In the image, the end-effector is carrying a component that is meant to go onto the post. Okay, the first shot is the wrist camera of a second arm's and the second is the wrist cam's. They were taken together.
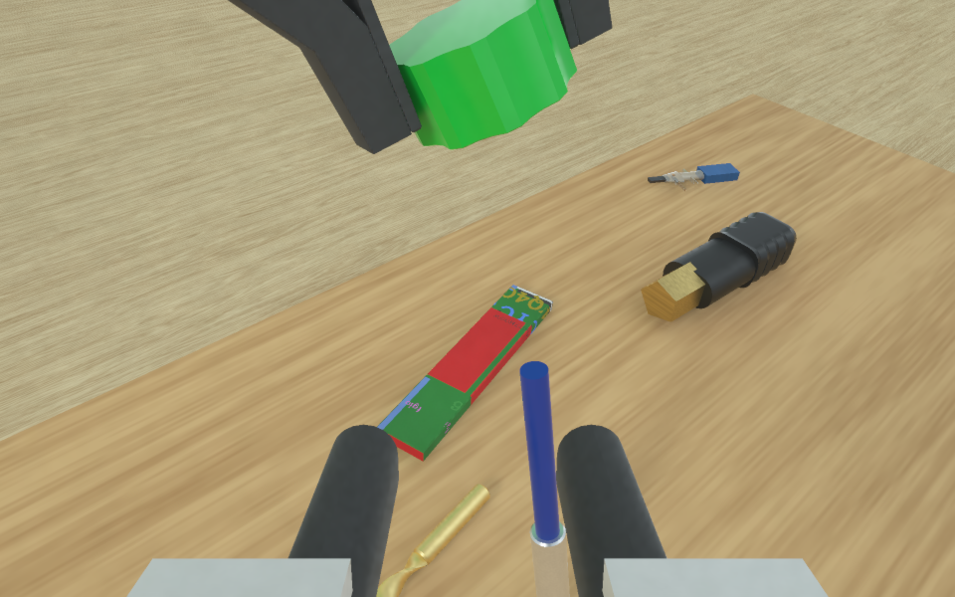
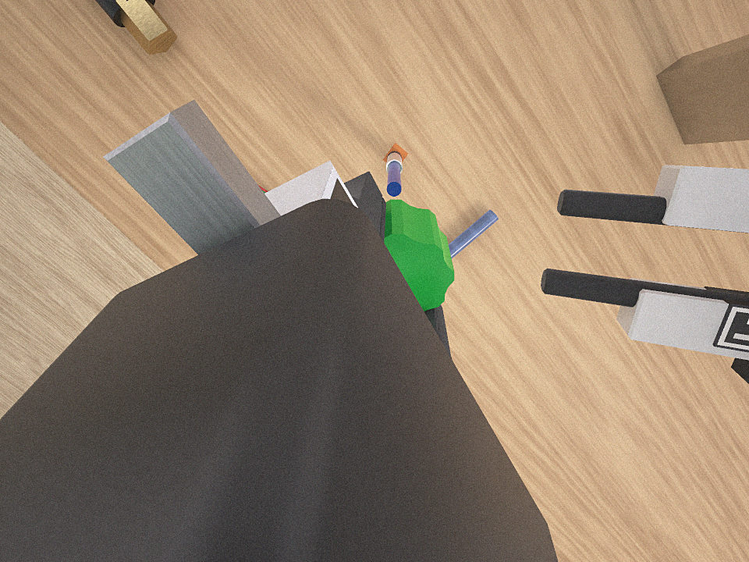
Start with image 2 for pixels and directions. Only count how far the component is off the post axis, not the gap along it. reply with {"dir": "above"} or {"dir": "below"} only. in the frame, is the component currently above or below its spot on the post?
{"dir": "below"}
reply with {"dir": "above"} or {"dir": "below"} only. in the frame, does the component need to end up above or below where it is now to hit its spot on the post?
{"dir": "above"}
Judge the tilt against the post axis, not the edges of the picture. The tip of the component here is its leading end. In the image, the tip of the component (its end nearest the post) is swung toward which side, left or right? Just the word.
left
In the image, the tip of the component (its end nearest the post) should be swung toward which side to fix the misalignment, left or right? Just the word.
right
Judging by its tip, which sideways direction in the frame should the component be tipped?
Right
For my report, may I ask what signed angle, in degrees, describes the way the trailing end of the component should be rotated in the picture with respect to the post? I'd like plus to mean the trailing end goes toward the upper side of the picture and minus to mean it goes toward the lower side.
+17°
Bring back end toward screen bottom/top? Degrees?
Toward screen top, 17°
